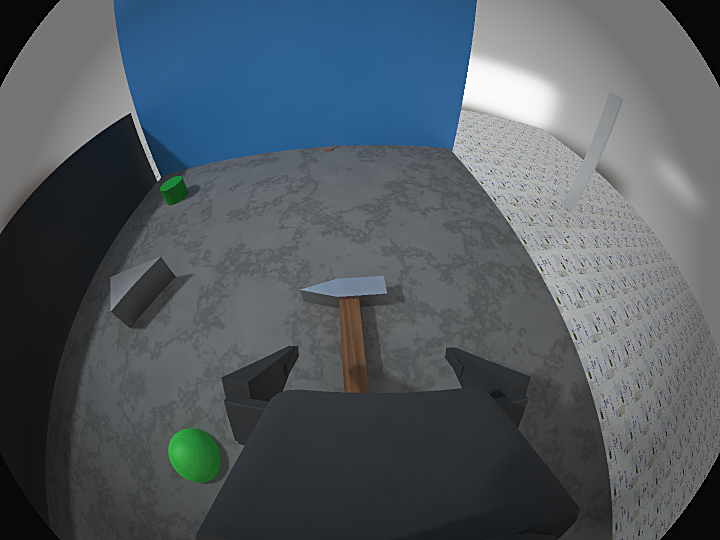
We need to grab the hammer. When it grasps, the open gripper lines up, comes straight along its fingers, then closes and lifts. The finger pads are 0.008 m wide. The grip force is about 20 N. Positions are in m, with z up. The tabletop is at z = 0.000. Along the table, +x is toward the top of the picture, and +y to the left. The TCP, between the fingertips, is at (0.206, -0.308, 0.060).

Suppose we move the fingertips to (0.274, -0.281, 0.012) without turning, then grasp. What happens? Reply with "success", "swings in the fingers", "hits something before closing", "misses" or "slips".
success

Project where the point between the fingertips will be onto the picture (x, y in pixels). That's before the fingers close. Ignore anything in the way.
(342, 305)

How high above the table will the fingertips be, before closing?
0.012 m
